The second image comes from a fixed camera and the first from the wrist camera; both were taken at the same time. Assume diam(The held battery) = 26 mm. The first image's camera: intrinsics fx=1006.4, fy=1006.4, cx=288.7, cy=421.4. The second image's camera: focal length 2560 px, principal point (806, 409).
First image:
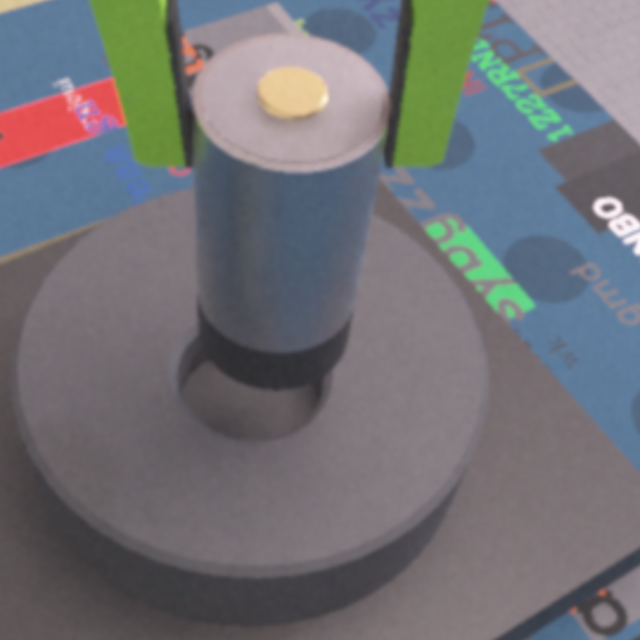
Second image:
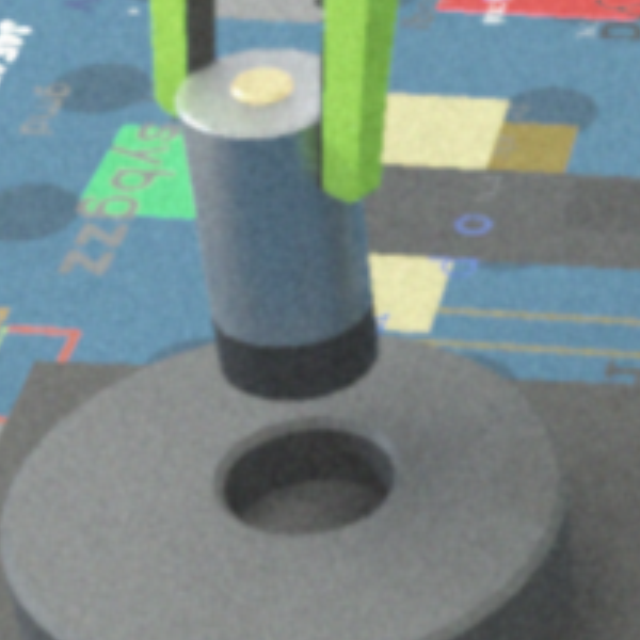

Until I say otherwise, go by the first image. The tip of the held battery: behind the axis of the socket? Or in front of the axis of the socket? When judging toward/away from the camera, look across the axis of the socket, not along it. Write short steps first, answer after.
The first image: tip at (273, 328), socket at (251, 372)
The second image: tip at (299, 355), socket at (308, 474)
Let g be the gap along the axis, d the offset away from the first image's camera, and s the offset to the right in the first image
s ≈ 3.6 mm
In the first image it looks 7.6 mm out along the axis: 0.56 g + 0.83 d - 0.01 s = 7.6
In the second image it looks 19.5 mm out along the axis: 0.78 g - 0.39 d + 0.48 s = 19.5
Solving: g = 20.5 mm, d = -4.6 mm
=> In front
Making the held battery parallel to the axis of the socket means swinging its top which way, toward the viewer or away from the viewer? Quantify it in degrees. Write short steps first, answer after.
Tip at (273, 328)
50 mm back along its center line: (292, 97)
If it were straight, that would be at (292, 97)
The difference has a component of 0.0 px toward the viewer
At about 5.27 px/mm, that's 0.0 / 5.27 = 0.0 mm
Its top leans asin(0.0 / 50) = 0° that way
=> 0 degrees
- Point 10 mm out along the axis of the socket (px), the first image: (252, 341)
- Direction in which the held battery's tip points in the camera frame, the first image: [-0.06, 0.52, 0.85]
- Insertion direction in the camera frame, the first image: [-0.06, 0.52, 0.85]
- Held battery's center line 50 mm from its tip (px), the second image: (262, 89)
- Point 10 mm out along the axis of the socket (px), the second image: (301, 427)
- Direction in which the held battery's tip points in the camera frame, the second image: [-0.01, 0.79, 0.61]
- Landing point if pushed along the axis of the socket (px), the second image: (313, 452)
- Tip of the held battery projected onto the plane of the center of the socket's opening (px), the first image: (268, 393)
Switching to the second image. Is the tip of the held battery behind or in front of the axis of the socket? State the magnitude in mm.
Behind, 5.7 mm
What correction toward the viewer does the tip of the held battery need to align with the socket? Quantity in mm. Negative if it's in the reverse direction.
5.7
